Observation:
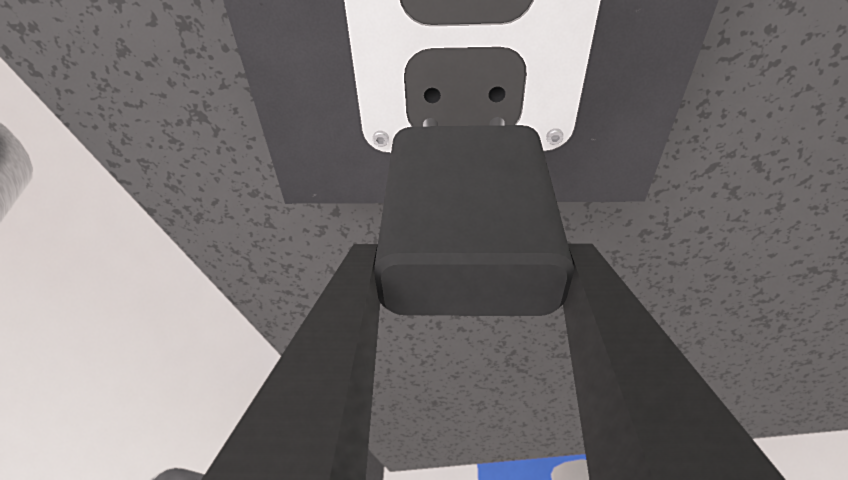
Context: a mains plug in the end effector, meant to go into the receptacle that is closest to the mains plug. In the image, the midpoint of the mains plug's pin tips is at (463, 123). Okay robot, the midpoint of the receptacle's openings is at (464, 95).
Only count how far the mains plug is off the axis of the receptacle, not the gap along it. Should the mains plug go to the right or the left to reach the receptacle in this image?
The right

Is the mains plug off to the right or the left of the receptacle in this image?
The left

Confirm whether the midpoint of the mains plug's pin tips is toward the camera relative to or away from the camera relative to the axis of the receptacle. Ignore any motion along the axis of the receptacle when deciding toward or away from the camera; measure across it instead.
away

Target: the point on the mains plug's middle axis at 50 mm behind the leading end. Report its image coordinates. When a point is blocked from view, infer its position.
(470, 245)

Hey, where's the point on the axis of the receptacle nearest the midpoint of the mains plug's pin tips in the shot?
(465, 110)

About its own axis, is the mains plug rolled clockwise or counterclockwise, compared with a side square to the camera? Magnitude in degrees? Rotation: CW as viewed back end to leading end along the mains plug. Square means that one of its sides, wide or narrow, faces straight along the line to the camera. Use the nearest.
clockwise, 4°

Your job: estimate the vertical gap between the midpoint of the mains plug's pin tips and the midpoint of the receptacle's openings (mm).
9 mm

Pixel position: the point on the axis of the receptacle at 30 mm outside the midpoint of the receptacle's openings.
(467, 152)

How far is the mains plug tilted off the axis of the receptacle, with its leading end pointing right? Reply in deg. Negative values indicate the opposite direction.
0

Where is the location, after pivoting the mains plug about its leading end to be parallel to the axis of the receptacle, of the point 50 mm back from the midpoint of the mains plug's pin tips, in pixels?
(470, 245)

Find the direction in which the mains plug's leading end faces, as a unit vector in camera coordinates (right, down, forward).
[0.03, -0.69, 0.72]

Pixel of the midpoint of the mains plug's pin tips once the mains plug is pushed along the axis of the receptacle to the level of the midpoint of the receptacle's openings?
(462, 108)
